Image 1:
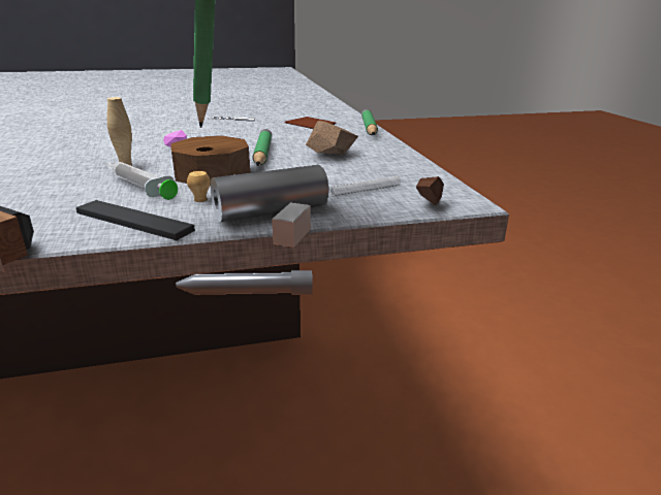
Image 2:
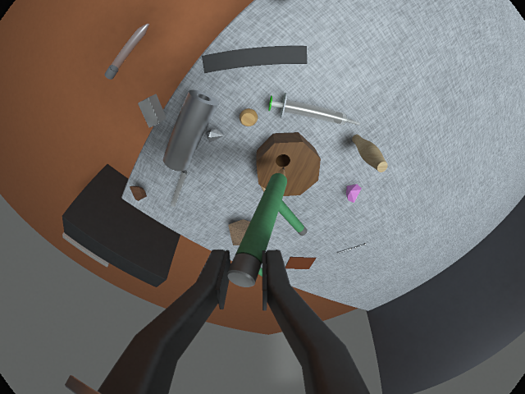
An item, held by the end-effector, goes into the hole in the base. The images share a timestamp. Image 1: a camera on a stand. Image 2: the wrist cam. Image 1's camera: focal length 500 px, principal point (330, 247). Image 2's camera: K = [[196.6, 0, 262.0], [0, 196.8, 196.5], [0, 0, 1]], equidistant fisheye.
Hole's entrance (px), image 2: (282, 160)
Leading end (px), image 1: (200, 127)
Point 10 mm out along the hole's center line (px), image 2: (283, 165)
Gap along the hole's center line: 2.3 cm
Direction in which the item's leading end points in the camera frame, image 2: [0.25, -0.56, 0.79]
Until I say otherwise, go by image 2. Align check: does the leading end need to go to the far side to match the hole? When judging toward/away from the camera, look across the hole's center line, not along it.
Yes
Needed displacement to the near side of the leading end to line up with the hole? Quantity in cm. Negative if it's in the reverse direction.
-0.4
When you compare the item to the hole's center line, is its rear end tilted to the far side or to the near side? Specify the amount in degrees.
Near side, 7.9°
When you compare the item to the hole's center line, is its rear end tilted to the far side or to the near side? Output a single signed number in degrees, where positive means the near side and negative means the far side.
7.9
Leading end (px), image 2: (283, 167)
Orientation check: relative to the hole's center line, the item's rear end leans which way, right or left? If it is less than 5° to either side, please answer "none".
Left
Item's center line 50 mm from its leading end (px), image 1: (202, 77)
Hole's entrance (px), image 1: (204, 149)
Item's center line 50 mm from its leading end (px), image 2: (273, 193)
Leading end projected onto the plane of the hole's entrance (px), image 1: (203, 150)
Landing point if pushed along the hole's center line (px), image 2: (281, 157)
